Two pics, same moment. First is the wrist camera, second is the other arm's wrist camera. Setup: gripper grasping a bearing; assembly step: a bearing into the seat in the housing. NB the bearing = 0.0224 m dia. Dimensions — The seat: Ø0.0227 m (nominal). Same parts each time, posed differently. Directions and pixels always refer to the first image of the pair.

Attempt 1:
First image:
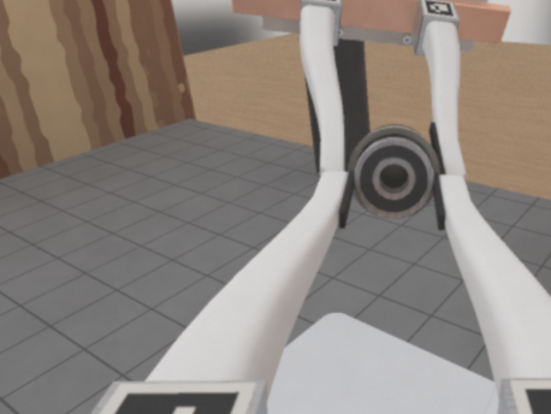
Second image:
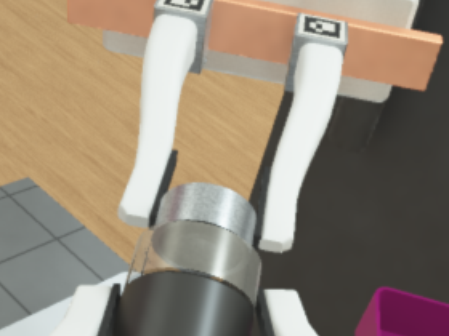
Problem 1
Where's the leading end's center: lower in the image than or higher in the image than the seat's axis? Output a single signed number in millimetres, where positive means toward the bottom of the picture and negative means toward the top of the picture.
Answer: 0.0
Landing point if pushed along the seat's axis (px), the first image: (394, 173)

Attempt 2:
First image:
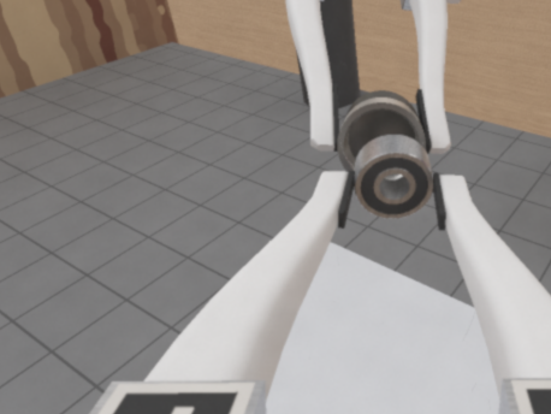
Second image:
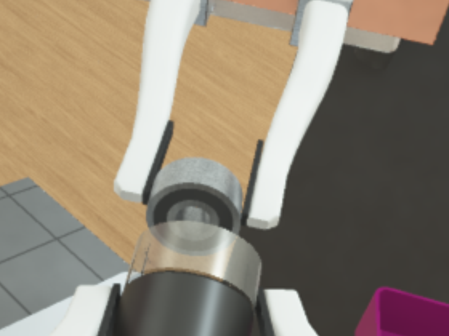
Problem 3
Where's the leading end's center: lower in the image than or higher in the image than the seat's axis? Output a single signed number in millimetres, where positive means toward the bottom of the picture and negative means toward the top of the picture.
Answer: +4.0
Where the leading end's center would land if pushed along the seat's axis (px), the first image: (392, 157)

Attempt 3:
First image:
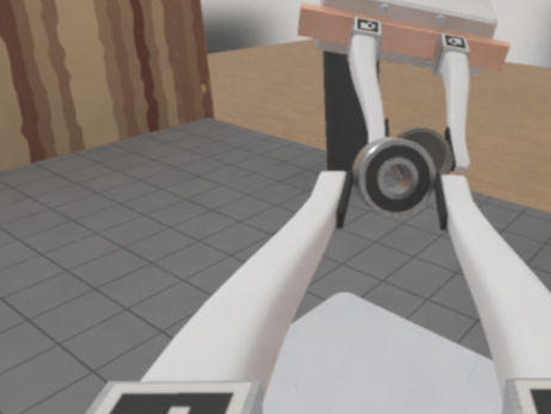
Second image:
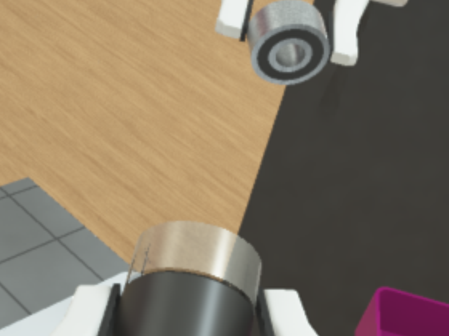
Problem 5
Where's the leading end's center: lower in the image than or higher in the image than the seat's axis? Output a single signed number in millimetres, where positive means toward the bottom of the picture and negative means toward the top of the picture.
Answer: -1.0
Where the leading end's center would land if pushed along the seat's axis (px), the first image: (391, 157)

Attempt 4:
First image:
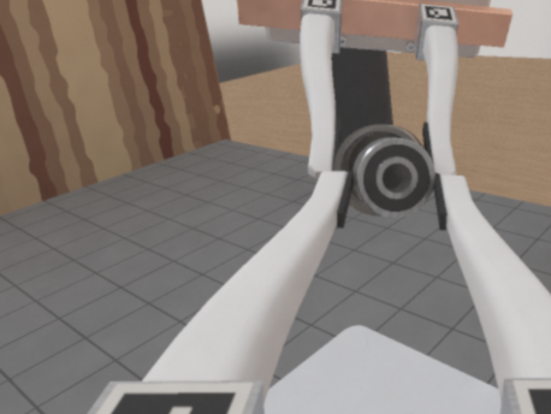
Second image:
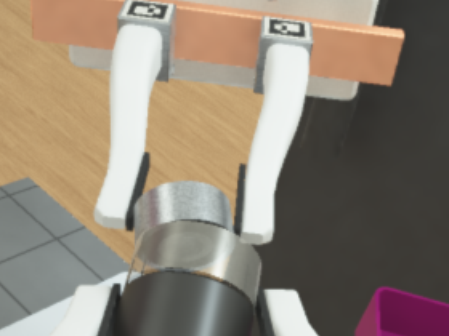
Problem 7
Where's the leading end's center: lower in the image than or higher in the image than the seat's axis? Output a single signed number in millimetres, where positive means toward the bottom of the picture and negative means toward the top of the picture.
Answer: +1.1
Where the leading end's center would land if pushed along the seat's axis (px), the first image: (391, 173)
